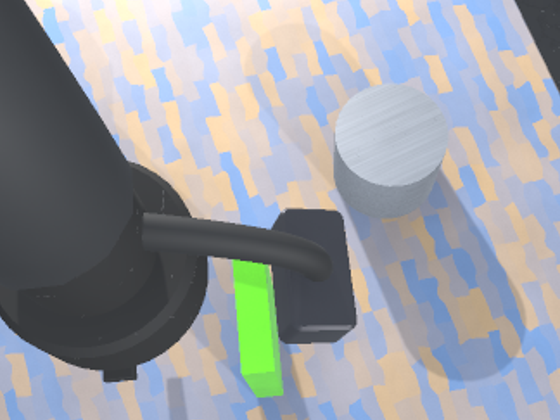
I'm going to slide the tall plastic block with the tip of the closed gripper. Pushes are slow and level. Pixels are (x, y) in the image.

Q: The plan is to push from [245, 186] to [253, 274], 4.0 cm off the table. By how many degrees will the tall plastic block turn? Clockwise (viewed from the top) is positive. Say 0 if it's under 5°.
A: 0

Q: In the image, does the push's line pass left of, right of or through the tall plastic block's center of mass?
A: Through it

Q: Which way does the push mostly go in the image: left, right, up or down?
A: down
